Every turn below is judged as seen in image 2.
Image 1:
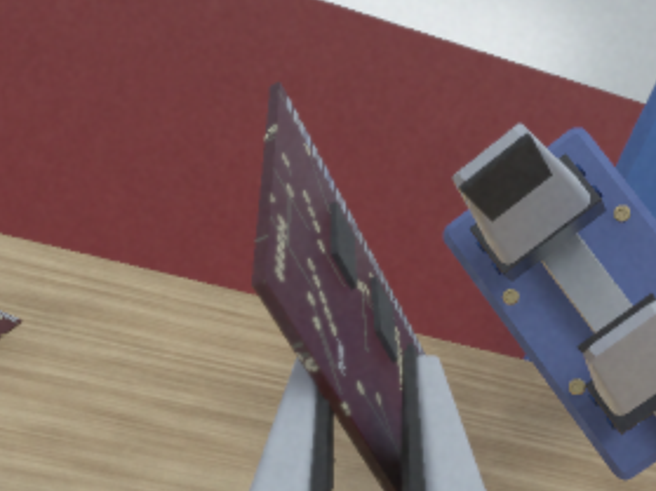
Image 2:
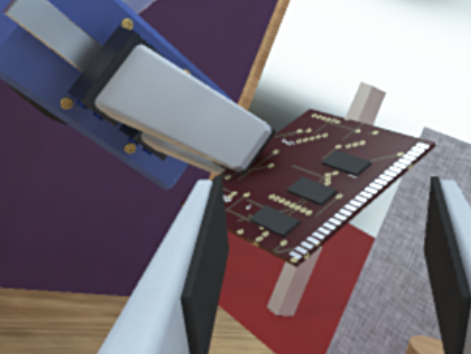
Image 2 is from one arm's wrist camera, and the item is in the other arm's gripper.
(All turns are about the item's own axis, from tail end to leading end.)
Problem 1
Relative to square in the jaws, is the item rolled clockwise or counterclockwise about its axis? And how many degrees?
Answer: 25° clockwise

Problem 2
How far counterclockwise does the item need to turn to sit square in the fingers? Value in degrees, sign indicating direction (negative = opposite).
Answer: 25
